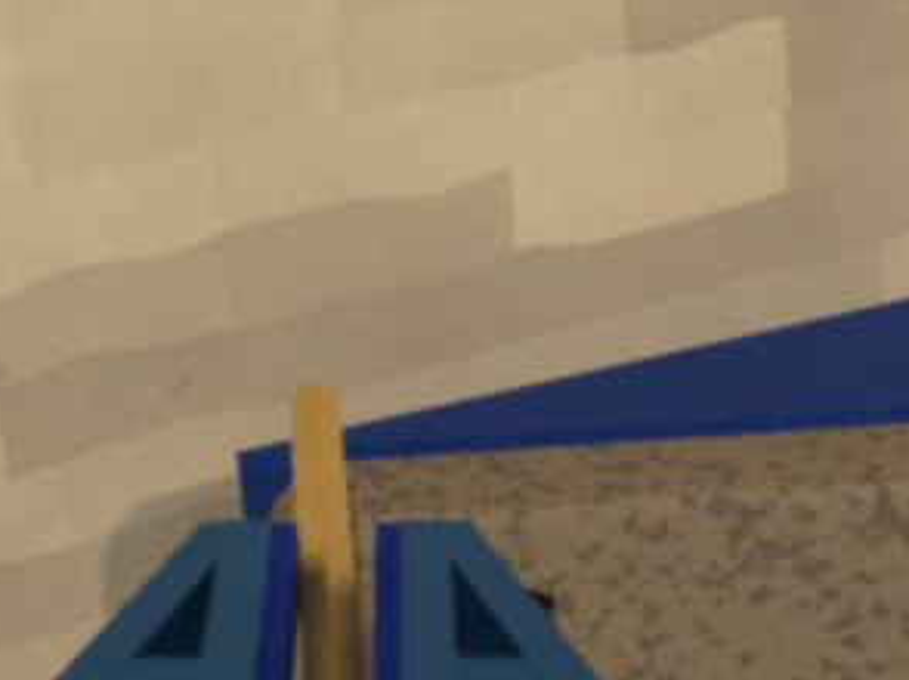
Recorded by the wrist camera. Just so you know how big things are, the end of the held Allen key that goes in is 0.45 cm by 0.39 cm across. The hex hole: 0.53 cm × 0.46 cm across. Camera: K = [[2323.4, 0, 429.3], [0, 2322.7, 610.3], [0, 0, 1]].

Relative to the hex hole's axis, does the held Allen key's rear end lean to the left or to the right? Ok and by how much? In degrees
4 deg right
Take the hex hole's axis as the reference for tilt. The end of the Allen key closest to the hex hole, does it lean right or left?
It leans left.
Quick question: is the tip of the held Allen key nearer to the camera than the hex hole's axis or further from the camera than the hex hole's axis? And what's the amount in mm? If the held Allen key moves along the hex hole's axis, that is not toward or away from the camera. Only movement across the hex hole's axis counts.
25.0 mm nearer
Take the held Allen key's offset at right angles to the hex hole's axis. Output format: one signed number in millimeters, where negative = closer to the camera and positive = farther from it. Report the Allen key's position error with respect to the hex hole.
-25.0
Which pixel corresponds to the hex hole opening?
[530, 612]
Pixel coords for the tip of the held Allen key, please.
[313, 403]
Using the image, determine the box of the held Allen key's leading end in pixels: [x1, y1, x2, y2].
[289, 379, 337, 427]
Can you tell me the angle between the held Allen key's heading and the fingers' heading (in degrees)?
4
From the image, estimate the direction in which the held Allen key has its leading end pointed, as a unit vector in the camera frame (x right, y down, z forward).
[-0.07, -0.48, 0.87]
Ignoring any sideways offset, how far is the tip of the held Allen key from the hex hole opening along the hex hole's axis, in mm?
8.8 mm
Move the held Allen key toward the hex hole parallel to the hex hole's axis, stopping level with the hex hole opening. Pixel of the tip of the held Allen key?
[316, 361]
